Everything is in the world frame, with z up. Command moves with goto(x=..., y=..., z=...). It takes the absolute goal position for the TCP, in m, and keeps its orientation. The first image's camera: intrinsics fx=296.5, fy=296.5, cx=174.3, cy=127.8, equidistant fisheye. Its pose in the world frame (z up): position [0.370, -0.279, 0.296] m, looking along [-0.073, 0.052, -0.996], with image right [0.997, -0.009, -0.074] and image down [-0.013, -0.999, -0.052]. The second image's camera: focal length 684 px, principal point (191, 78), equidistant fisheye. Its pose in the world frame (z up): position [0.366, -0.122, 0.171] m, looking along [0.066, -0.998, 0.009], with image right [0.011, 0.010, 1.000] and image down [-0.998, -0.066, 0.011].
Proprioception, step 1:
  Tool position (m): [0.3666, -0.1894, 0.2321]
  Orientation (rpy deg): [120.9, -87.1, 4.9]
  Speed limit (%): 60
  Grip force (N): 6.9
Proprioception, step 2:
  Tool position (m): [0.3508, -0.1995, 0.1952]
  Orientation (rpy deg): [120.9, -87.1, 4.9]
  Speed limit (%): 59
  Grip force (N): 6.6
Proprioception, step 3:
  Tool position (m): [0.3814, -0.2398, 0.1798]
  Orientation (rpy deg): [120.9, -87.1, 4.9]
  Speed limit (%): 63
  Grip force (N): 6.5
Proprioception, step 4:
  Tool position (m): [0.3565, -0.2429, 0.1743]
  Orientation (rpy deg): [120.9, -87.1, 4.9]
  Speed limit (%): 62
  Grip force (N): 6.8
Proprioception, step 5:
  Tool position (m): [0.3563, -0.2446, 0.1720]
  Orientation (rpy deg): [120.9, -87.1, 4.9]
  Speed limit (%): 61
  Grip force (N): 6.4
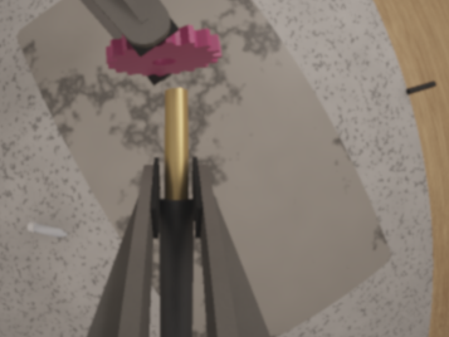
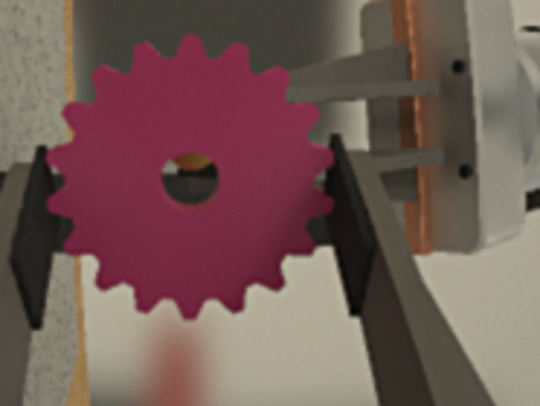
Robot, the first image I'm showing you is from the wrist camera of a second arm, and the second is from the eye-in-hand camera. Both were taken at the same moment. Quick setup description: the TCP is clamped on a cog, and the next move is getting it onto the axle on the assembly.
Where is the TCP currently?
[0.3563, -0.2446, 0.1720]

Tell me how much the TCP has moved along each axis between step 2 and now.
[0.0055, -0.0451, -0.0232]
